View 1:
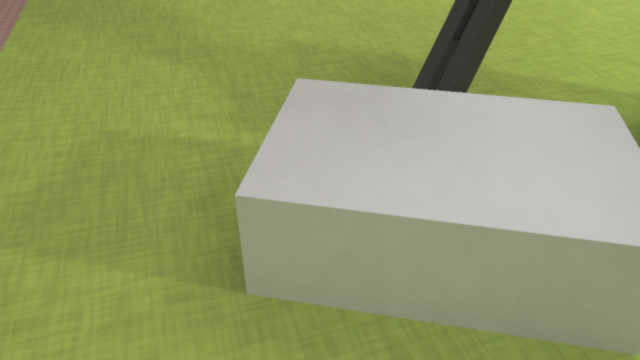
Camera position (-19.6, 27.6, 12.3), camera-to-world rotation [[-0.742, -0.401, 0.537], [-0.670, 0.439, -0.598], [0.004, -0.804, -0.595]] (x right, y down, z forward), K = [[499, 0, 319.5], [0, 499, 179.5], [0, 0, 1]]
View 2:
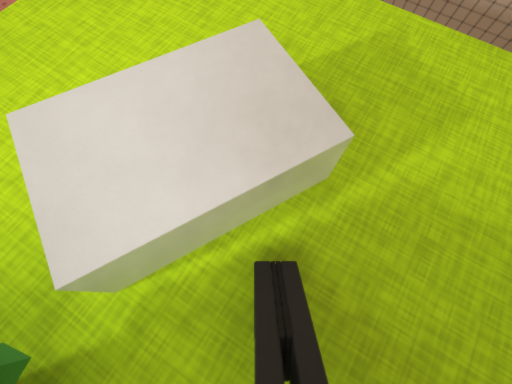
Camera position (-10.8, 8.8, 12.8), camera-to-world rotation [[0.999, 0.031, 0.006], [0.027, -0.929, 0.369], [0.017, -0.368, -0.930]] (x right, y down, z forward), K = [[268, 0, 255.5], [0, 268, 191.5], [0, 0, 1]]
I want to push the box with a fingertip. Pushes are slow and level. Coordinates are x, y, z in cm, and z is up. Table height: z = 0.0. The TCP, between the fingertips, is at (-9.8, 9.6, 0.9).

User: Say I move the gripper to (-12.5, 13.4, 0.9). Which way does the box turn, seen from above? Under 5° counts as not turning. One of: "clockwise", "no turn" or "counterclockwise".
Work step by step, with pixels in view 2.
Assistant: The push goes from (274, 279) to (217, 193).
In view 2, it goes mostly up.
The center of mass is at (190, 150). Projected to the push's height, it's at (194, 161).
The push's line passes through the center of mass.
Pushing up, through the center of mass, slides it with almost no turn.
Answer: no turn

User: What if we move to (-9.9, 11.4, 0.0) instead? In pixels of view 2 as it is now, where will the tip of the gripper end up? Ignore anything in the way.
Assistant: (270, 239)

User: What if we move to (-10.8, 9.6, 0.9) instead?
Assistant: (251, 278)

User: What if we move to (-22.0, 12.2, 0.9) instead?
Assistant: (7, 212)
